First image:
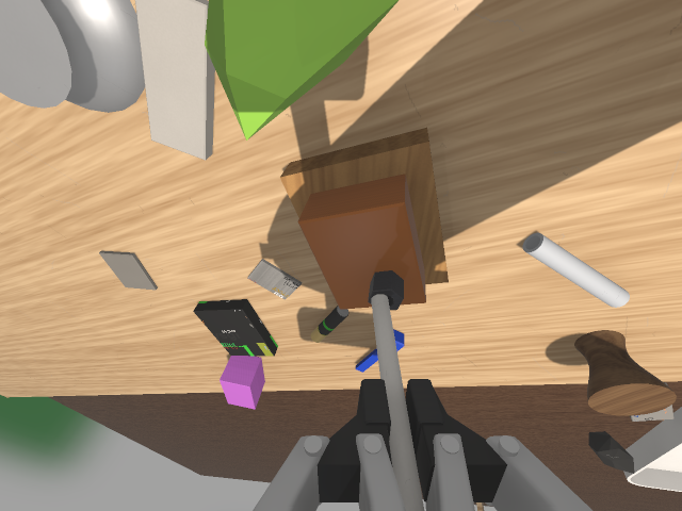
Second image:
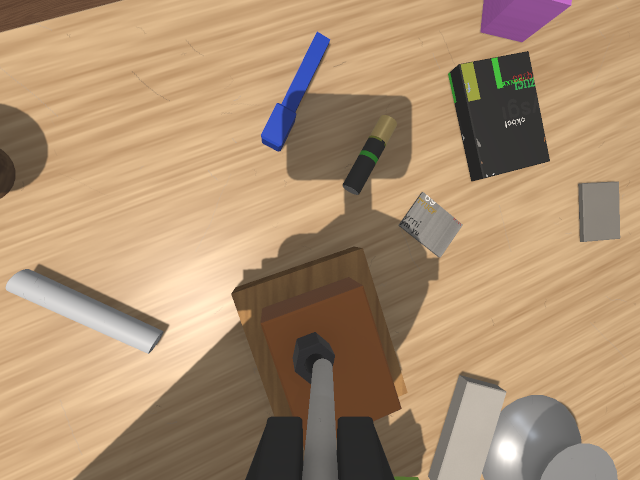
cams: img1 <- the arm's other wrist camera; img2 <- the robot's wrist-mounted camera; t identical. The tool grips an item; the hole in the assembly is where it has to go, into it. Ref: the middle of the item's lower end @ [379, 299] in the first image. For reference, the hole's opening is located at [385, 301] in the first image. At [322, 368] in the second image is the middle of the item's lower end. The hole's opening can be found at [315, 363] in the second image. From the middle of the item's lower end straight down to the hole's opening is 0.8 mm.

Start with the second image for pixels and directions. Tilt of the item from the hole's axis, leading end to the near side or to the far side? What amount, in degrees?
4° to the far side

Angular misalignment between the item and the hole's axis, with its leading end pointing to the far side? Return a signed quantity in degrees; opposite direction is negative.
+4

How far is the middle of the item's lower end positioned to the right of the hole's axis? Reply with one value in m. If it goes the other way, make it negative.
+0.0020

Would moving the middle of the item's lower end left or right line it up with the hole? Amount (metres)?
0.0020 m left

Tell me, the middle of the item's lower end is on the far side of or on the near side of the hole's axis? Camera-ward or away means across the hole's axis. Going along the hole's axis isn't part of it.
far side

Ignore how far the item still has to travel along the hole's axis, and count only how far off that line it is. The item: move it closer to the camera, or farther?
Closer

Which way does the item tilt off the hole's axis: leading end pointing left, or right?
right

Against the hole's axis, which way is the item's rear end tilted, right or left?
left
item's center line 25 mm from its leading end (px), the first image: [387, 351]
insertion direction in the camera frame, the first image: [0.16, -0.66, 0.74]
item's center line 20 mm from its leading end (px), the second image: [321, 399]
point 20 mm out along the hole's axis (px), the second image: [325, 394]
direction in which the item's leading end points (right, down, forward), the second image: [0.02, -0.02, 1.00]
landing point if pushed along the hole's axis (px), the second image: [322, 367]
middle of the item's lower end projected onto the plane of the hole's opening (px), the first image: [379, 298]
